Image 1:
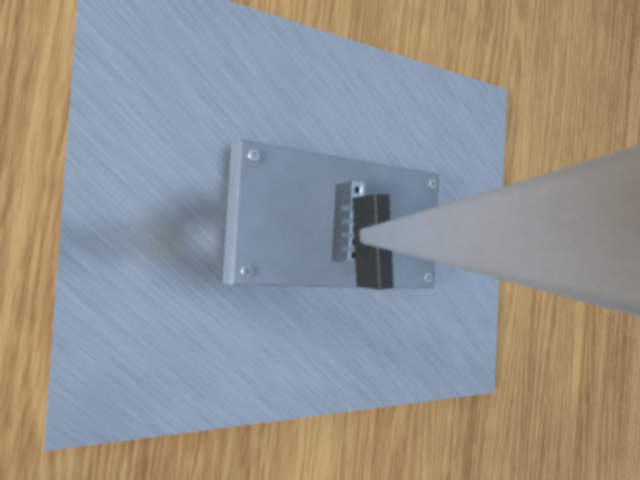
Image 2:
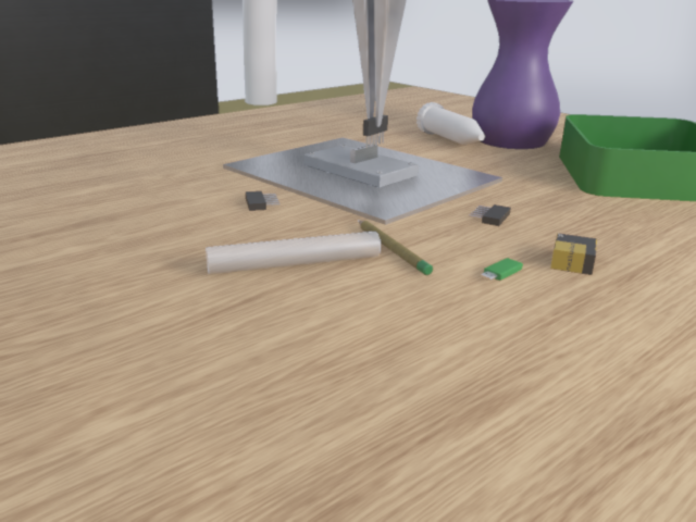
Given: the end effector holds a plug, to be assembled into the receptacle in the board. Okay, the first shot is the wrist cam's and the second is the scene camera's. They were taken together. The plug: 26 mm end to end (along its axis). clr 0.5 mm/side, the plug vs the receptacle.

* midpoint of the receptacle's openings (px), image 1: (356, 222)
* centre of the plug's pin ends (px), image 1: (344, 241)
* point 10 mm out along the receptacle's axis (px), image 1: (371, 221)
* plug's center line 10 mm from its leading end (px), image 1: (358, 241)
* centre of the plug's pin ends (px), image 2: (374, 145)
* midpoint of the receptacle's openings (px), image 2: (364, 146)
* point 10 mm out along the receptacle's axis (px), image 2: (364, 136)
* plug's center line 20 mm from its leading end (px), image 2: (375, 123)
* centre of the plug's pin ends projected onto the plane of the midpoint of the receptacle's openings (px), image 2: (374, 146)
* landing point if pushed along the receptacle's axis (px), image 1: (342, 241)
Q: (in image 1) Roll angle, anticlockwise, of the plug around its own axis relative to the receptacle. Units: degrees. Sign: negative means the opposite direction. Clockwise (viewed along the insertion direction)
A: 6.9
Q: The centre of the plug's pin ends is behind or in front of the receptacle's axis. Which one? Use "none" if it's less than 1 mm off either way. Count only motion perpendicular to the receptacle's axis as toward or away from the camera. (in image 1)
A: in front
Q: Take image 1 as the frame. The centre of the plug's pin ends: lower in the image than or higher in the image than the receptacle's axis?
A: lower
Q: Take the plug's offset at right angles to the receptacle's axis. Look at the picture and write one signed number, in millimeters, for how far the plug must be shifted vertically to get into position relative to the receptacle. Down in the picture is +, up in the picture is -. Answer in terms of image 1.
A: -7.2 mm
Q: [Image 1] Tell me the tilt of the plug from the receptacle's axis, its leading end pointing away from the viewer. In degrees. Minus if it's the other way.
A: 0.2
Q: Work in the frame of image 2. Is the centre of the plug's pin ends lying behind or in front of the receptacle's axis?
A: behind
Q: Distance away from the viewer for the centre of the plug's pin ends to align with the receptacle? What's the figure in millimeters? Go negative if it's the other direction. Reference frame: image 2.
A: -2.0
